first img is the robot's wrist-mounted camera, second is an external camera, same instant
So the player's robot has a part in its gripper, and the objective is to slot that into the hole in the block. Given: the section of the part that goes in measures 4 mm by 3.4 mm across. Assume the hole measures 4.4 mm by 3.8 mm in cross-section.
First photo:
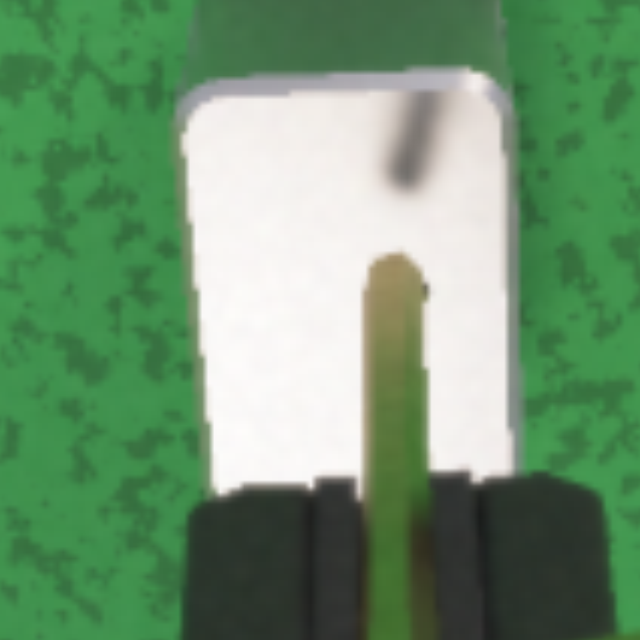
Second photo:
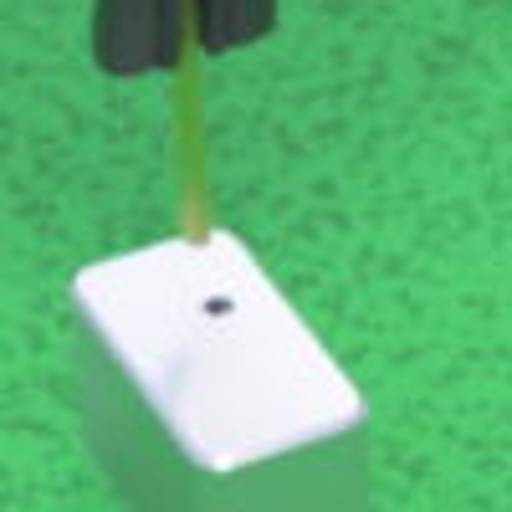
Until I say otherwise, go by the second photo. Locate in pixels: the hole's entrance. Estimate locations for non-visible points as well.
[218, 305]

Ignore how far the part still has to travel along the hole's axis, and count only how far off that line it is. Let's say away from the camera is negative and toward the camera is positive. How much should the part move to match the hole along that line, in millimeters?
+4 mm

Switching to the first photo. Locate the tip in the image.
[393, 275]

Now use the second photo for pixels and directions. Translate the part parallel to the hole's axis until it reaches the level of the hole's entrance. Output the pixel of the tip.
[201, 285]

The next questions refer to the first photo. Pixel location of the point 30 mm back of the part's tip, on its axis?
[396, 521]

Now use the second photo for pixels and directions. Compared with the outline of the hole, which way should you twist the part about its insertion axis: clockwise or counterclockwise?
Twist it clockwise.

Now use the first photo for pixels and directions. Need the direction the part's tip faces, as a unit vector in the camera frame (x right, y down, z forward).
[-0.02, -0.48, 0.88]

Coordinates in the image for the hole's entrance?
[398, 292]

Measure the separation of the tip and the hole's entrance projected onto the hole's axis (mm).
7 mm

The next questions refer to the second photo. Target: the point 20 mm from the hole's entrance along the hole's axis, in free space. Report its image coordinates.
[208, 173]

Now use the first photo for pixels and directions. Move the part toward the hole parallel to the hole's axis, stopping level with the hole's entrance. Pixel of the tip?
[393, 230]

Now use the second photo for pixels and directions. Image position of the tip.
[198, 241]

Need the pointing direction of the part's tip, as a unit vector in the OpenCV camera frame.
[0.01, 0.81, 0.59]

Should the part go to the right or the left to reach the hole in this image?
The right

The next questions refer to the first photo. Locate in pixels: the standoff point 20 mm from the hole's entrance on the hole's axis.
[400, 439]
